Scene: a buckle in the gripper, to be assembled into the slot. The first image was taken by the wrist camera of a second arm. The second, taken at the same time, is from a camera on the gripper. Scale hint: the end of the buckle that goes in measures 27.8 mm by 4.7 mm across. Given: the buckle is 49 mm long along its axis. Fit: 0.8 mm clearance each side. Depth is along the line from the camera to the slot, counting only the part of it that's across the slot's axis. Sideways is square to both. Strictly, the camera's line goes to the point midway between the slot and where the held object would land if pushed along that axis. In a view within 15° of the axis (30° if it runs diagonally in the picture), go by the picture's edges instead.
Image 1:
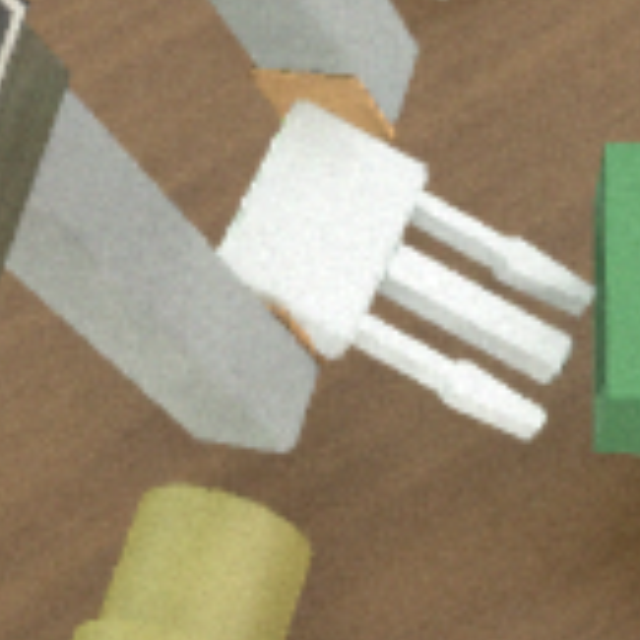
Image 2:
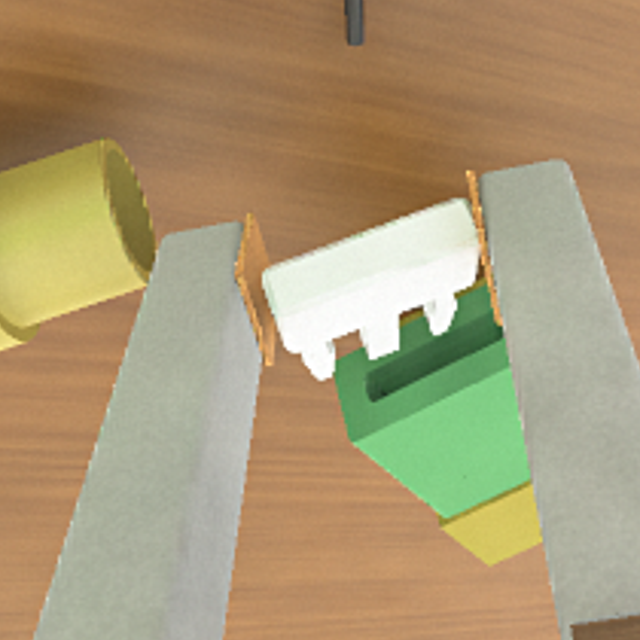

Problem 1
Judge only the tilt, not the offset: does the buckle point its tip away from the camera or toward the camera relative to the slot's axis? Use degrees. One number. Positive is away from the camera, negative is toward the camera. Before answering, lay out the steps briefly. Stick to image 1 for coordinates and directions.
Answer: If it were straight, the buckle would be seen about 85° from end-on
It's seen about 79° from end-on
Its rear end leans 85 - 79 = 6° toward the camera, so its tip points away from the camera
So: +6

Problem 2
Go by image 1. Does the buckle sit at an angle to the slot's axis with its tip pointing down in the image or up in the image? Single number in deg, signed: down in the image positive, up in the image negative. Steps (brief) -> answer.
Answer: Tip at (562, 363)
30 mm back along its center line: (371, 257)
If it were straight, that would be at (344, 356)
The difference has a component of 99.2 px up in the image
At about 7.41 px/mm, that's 99.2 / 7.41 = 13.4 mm
Its rear end leans asin(13.4 / 30) = 27° that way, so its tip points down in the image
So: +27

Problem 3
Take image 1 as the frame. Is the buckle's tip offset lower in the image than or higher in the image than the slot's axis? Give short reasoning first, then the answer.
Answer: Tip at (562, 363), slot at (599, 297)
Gap along the axis ≈ 4.8 mm
Pushed straight in, it lands at (596, 365)
Its miss has a component of 67.9 px down in the image
Scale that way ≈ 7.35 px/mm
Offset = 67.9 / 7.35 = 9.2 mm
So: lower

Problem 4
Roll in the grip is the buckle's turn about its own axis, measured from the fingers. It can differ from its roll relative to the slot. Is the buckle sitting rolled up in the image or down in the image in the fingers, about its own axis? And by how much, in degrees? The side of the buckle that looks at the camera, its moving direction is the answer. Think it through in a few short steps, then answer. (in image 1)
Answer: Across its tip, its midline runs from (533, 434) to (589, 295)
Square in the fingers, that would run from (525, 441) to (597, 287)
So it's rolled about 13° up in the image
So: up, 13°

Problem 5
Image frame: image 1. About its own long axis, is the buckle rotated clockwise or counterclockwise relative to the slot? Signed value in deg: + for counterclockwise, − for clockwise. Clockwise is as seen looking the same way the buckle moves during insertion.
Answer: +3

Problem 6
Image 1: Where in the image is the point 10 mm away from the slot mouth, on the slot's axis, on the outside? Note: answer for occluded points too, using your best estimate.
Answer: (526, 294)

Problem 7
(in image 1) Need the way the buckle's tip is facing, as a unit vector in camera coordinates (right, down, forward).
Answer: [0.87, 0.46, 0.17]

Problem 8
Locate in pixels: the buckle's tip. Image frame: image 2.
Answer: (379, 343)

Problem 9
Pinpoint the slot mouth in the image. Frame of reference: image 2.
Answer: (436, 354)

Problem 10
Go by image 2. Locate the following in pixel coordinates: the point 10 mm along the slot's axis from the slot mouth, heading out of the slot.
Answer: (413, 330)

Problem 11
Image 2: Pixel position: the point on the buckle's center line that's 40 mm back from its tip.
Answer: (374, 273)

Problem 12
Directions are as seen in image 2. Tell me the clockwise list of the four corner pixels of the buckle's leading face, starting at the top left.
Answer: (310, 356), (438, 306), (448, 330), (318, 380)

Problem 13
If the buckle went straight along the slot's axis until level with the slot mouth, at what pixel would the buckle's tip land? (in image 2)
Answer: (390, 354)
